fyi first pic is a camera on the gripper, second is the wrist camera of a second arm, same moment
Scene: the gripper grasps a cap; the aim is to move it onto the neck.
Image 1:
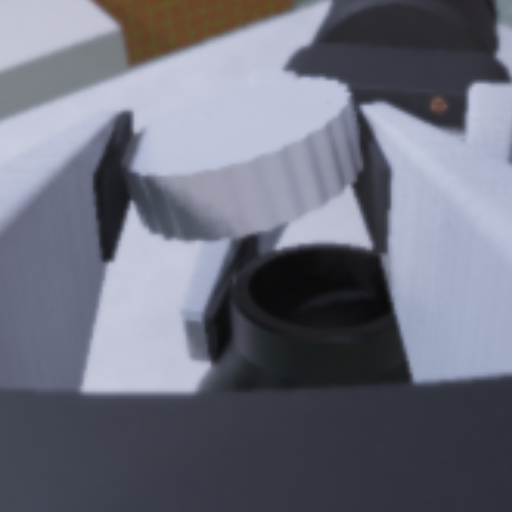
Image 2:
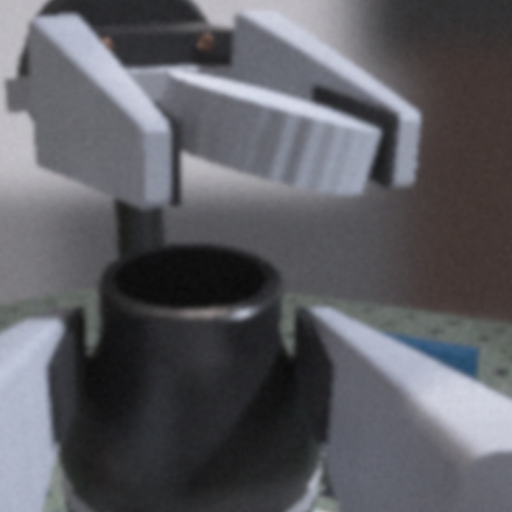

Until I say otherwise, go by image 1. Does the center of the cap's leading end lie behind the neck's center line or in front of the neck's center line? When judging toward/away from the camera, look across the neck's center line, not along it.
In front

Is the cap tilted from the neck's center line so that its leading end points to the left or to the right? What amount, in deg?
14.5° right

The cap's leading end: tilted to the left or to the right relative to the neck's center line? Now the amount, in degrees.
14.5° right
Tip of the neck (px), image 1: [326, 284]
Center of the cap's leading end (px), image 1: [251, 182]
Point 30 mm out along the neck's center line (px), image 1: [329, 152]
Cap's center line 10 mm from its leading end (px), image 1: [236, 136]
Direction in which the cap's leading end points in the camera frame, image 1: [0.27, 0.92, 0.28]
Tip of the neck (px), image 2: [190, 275]
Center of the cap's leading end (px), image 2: [258, 158]
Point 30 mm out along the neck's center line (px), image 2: [190, 139]
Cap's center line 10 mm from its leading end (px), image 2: [270, 113]
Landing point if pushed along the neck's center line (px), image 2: [254, 265]
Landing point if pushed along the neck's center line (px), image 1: [253, 290]
